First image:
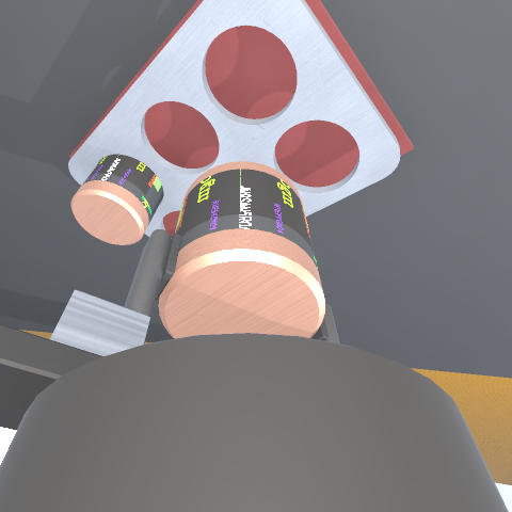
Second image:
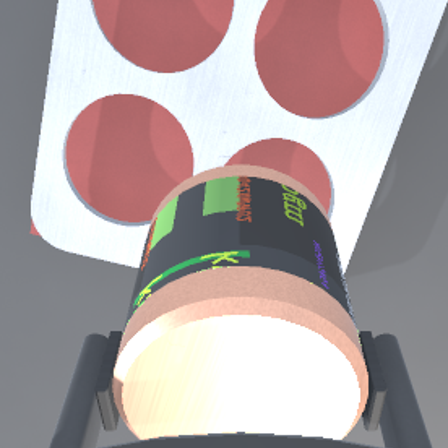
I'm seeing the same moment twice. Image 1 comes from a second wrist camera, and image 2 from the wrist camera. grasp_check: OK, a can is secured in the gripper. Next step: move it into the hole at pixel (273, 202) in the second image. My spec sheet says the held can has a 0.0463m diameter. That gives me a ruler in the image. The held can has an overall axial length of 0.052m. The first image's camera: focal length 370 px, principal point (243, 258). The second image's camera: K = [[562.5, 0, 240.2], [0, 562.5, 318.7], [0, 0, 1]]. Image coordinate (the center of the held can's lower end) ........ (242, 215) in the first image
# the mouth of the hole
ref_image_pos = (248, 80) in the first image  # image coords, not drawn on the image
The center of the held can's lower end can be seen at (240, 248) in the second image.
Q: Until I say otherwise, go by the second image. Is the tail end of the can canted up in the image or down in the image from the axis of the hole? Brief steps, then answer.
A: Leading end at (240, 248)
50 mm back along its center line: (240, 396)
If it were straight, that would be at (265, 338)
The difference has a component of 61.8 px down in the image
At about 4.91 px/mm, that's 61.8 / 4.91 = 12.6 mm
Its tail end leans asin(12.6 / 50) = 15° that way, so its leading end points up in the image
So: down

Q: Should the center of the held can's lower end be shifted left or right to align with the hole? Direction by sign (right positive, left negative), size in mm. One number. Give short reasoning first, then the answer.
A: Leading end at (240, 248), hole at (273, 202)
Gap along the axis ≈ 78.3 mm
Pushed straight in, it lands at (223, 184)
Its miss has a component of 50.6 px left
Scale that way ≈ 2.61 px/mm
Offset = 50.6 / 2.61 = 19.4 mm
So: 19.4

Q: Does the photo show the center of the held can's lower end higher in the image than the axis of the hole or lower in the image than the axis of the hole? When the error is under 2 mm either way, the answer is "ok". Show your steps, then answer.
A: Leading end at (240, 248), hole at (273, 202)
Gap along the axis ≈ 78.3 mm
Pushed straight in, it lands at (223, 184)
Its miss has a component of 19.0 px up in the image
Scale that way ≈ 2.63 px/mm
Offset = 19.0 / 2.63 = 7.2 mm
So: higher

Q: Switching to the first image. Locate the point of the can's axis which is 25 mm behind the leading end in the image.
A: (242, 256)

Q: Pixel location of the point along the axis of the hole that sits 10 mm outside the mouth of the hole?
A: (244, 89)

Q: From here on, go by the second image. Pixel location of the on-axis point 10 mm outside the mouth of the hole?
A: (277, 208)

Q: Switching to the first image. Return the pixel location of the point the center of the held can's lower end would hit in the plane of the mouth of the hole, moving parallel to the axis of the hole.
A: (272, 113)

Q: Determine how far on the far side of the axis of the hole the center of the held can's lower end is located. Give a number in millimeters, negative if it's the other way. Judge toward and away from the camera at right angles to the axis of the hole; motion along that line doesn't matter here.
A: 11.5

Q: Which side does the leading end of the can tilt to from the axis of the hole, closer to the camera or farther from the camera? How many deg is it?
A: 13 degrees farther
